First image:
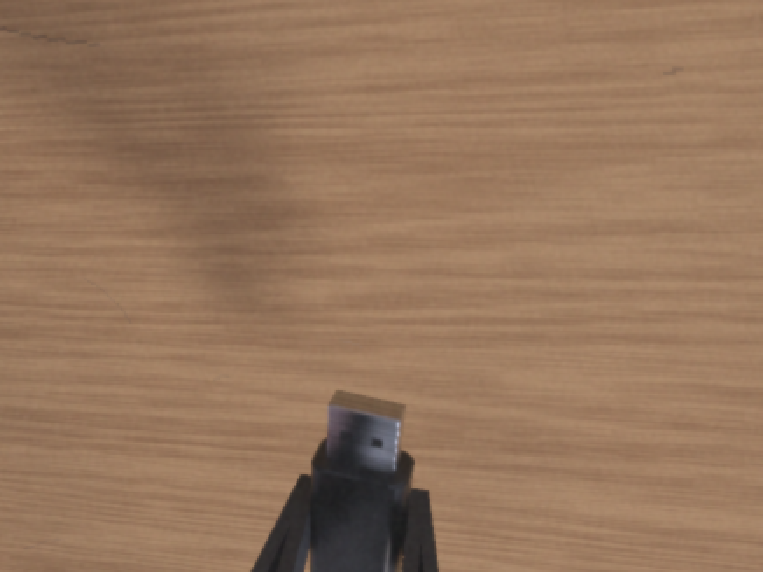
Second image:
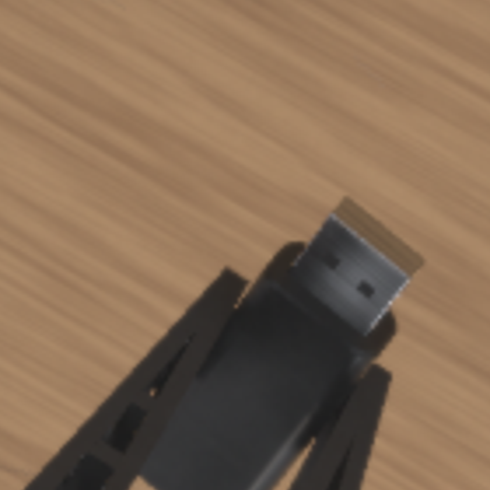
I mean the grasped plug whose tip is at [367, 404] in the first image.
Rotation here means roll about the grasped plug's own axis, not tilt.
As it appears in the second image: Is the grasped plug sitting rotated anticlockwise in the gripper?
no

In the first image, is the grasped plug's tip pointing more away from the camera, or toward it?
toward

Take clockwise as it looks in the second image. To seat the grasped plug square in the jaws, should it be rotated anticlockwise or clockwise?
anticlockwise

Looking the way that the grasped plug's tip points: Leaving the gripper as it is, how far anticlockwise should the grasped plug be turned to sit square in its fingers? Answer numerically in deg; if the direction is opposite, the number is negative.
-9.1

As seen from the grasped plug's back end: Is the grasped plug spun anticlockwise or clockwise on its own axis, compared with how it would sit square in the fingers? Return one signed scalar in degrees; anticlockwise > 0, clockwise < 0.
9.1
